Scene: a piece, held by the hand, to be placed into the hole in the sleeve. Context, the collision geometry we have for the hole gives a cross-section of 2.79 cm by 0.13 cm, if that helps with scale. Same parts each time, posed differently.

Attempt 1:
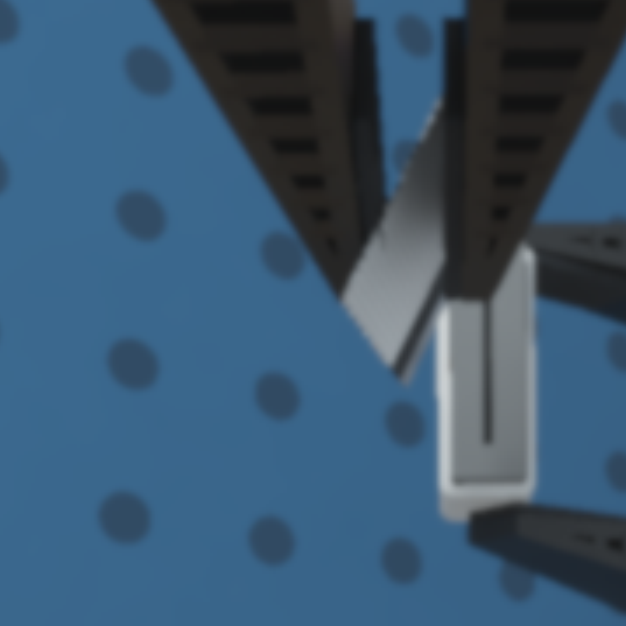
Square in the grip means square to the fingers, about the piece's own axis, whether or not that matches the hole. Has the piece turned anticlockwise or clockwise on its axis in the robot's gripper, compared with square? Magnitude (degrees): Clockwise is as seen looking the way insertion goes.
27 degrees clockwise
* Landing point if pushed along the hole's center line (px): (446, 359)

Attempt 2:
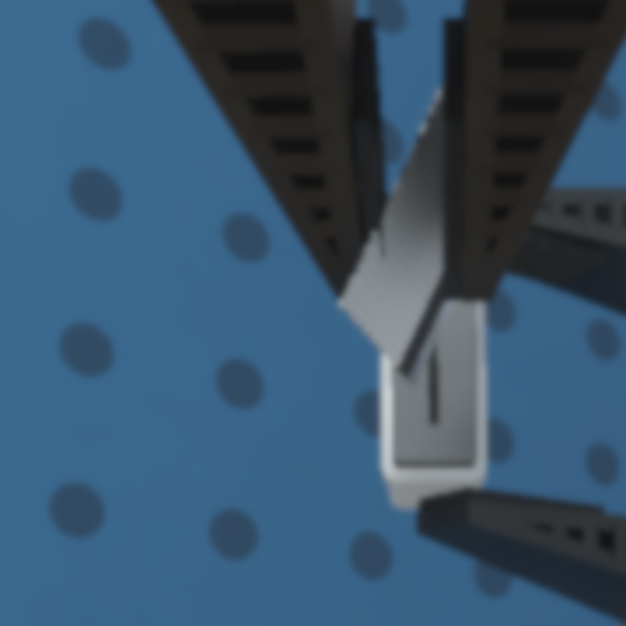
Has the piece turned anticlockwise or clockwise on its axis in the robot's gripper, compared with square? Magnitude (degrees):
26 degrees clockwise
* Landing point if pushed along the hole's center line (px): (453, 327)

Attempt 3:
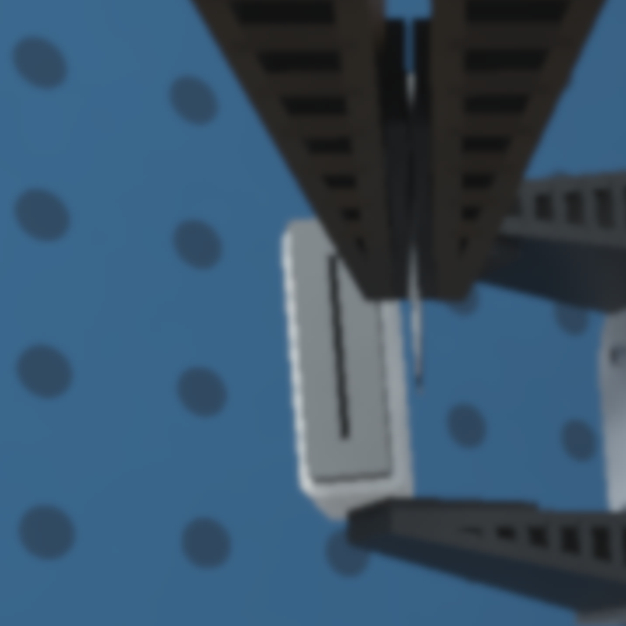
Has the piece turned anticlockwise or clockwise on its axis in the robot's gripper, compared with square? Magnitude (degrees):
0 degrees
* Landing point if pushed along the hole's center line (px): (423, 324)

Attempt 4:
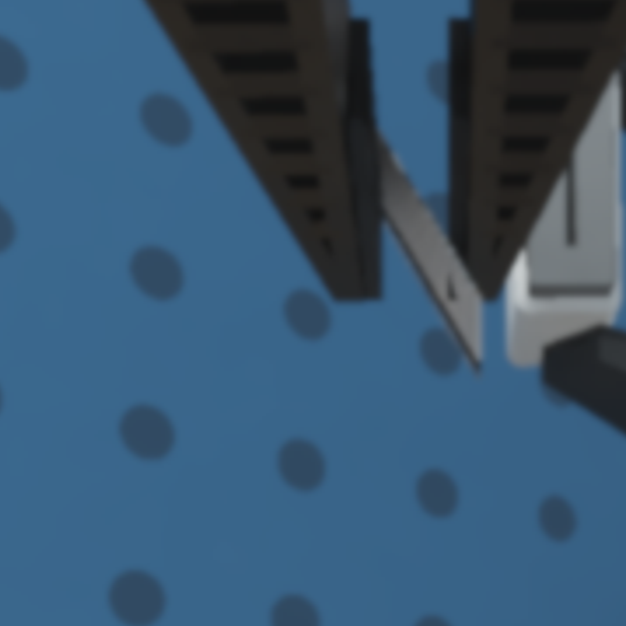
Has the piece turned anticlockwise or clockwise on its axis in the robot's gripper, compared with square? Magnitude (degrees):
30 degrees anticlockwise
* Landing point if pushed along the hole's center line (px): (430, 311)

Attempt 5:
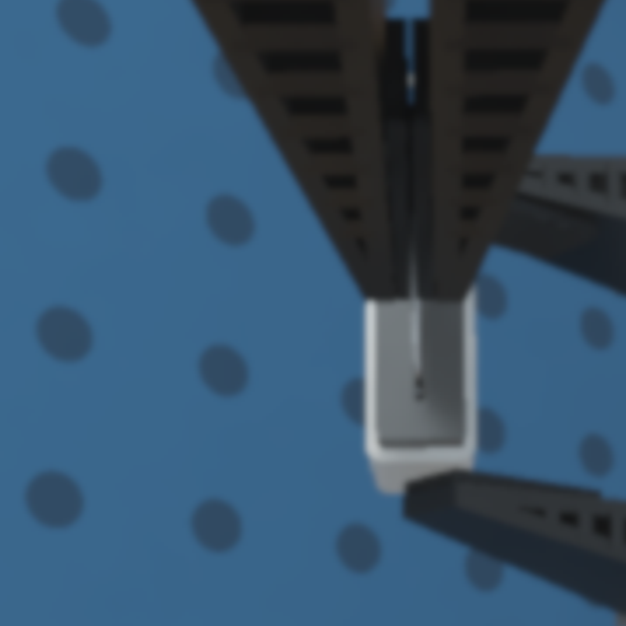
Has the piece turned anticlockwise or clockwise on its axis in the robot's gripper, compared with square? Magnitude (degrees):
0 degrees
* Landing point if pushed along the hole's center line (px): (419, 305)

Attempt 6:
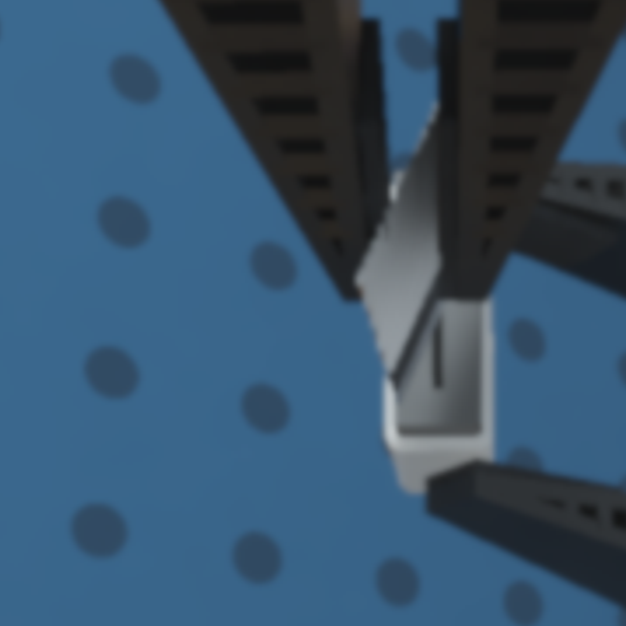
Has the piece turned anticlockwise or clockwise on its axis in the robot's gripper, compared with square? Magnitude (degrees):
23 degrees clockwise
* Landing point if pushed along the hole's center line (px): (438, 337)

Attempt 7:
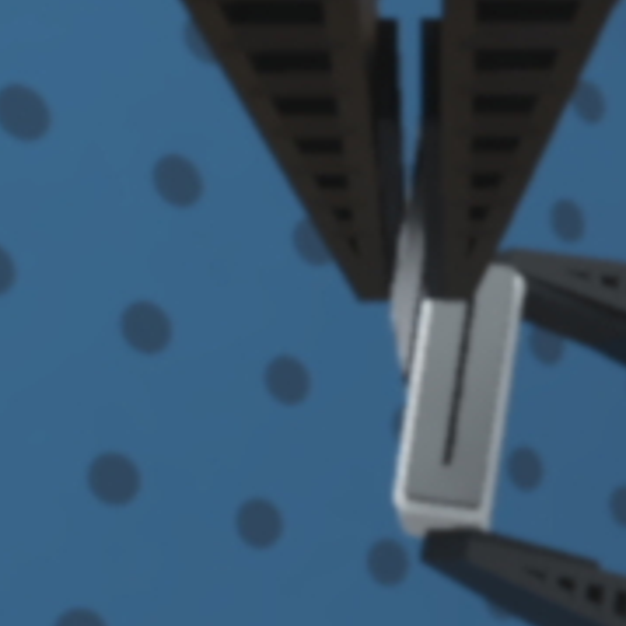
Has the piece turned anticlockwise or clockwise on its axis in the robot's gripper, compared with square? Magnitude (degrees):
8 degrees clockwise
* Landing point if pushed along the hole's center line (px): (425, 355)

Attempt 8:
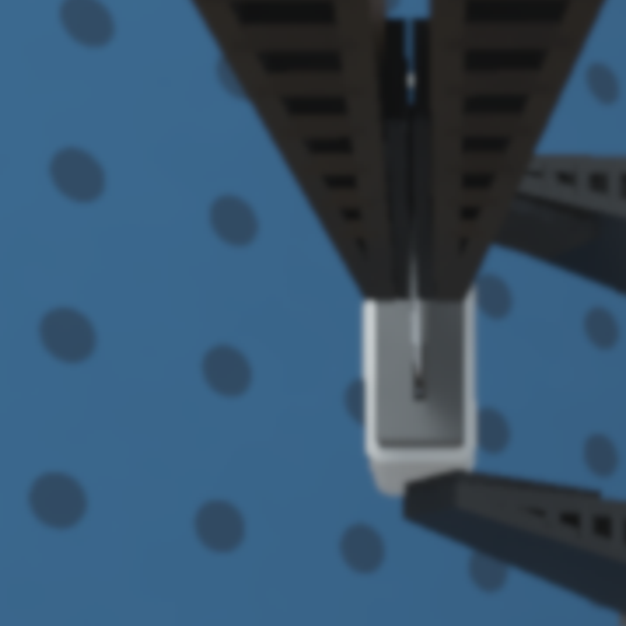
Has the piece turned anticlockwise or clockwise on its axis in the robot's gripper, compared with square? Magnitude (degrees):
0 degrees
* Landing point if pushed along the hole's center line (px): (419, 304)
